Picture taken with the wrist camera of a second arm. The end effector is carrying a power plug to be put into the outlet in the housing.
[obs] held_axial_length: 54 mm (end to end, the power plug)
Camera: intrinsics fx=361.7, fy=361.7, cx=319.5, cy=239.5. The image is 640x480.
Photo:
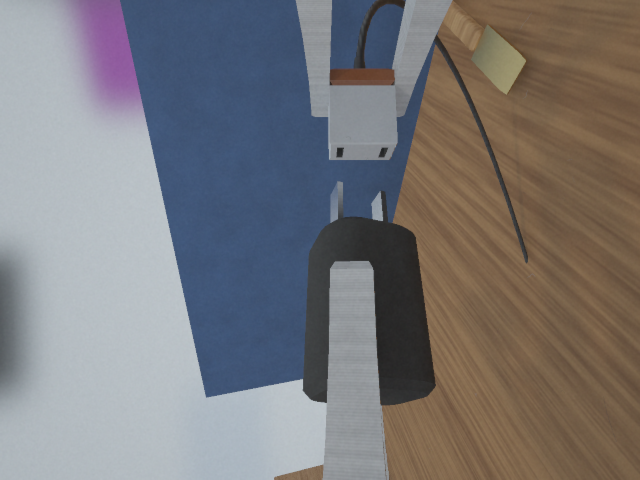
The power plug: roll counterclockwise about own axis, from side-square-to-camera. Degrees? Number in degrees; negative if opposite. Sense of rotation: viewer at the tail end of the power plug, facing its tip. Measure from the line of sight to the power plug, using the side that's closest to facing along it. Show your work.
Across its tip, its midline runs from [334, 187] to [380, 196]
Square to the camera, that would run from [332, 193] to [382, 190]
So it's rolled about 23° clockwise
=> -23
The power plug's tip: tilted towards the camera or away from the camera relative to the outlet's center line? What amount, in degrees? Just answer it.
20 degrees away
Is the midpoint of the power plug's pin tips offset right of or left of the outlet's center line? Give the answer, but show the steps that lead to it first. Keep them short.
Tip at [357, 192], outlet at [361, 152]
Gap along the axis ≈ 12.5 mm
Pushed straight in, it lands at [356, 151]
Its miss has a component of 4.6 px left
Scale that way ≈ 3.44 px/mm
Offset = 4.6 / 3.44 = 1.3 mm
=> Left
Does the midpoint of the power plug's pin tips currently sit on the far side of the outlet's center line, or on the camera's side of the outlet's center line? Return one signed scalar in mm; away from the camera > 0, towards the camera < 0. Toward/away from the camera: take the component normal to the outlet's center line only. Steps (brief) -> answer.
Tip at [357, 192], outlet at [361, 152]
Gap along the axis ≈ 12.5 mm
Pushed straight in, it lands at [356, 151]
Its miss has a component of 1.4 px towards the camera
Scale that way ≈ 1.48 px/mm
Offset = 1.4 / 1.48 = 0.9 mm
=> -0.9
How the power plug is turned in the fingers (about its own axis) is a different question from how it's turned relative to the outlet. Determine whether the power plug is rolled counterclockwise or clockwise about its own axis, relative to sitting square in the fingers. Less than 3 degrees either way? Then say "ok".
Clockwise
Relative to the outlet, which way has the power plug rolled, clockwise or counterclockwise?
Clockwise
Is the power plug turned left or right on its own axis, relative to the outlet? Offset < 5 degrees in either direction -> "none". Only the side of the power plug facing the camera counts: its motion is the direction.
Right
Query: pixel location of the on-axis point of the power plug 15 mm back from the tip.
[359, 236]
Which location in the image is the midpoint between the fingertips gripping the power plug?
[357, 274]
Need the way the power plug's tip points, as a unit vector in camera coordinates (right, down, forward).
[0.02, -0.85, 0.52]
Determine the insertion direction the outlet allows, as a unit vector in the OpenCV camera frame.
[0.00, -0.98, 0.20]
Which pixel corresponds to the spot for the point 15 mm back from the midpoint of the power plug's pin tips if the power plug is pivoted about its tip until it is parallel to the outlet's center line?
[358, 243]
